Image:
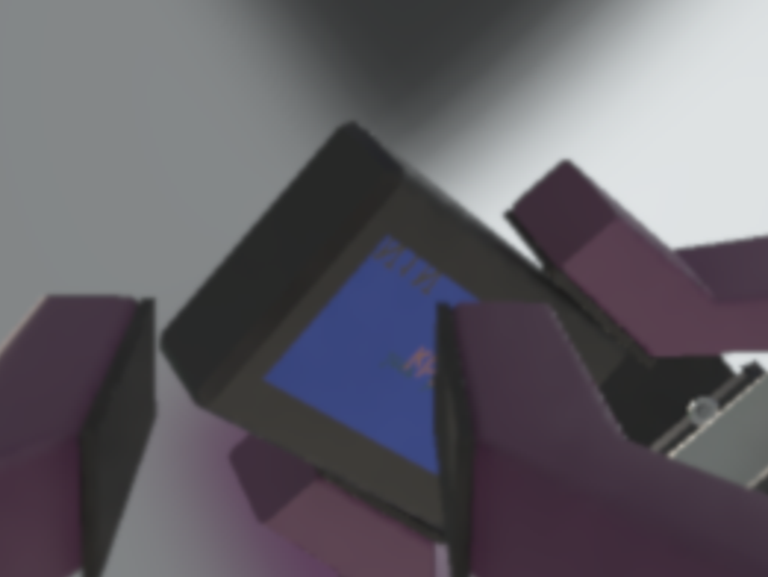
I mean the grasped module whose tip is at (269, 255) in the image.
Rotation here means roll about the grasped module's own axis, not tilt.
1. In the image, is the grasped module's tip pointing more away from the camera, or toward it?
Toward

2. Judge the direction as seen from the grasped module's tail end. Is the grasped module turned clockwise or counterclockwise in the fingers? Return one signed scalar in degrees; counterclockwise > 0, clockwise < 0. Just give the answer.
-7
